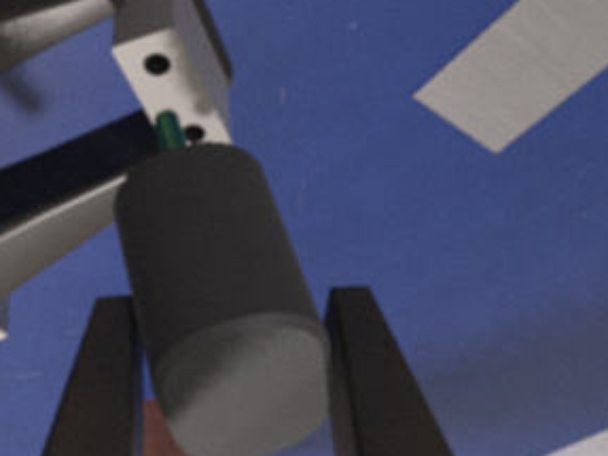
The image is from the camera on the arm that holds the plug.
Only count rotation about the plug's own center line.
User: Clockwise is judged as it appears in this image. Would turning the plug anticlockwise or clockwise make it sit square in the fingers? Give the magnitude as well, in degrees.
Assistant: 8.7° clockwise

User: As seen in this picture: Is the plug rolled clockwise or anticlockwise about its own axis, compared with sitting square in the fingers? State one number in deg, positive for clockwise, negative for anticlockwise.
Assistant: -8.7

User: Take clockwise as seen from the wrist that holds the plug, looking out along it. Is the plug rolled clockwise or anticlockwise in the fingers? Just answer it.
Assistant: anticlockwise
